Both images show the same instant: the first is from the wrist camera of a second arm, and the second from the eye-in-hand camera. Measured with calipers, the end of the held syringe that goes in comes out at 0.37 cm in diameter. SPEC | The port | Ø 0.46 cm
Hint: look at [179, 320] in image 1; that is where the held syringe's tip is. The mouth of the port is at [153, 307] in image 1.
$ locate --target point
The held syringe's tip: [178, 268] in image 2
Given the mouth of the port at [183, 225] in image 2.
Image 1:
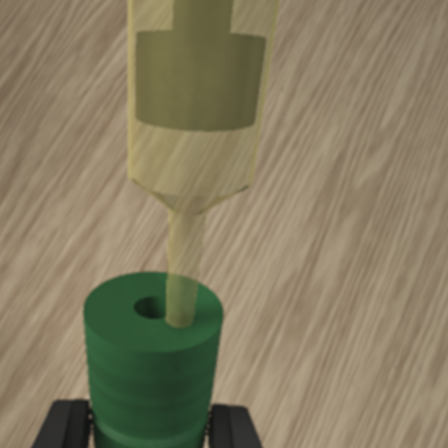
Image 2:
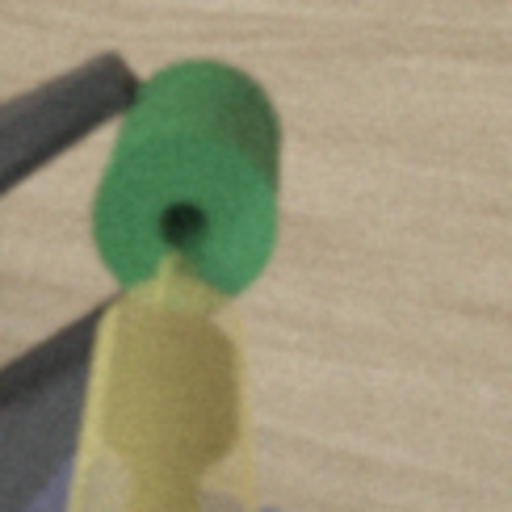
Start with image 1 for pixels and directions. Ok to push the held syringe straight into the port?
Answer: No. Tilt the held syringe's back end 4° toward the viewer, pivoting on its tip. Move the held syringe 3 mm to the left and 3 mm away from the viewer. Then push it straight in.
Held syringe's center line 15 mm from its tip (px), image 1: [189, 182]
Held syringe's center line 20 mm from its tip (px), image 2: [172, 372]
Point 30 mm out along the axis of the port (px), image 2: [148, 401]
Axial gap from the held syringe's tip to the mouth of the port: 0 mm
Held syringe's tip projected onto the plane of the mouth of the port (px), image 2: [178, 267]
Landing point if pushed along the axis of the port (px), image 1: [179, 321]
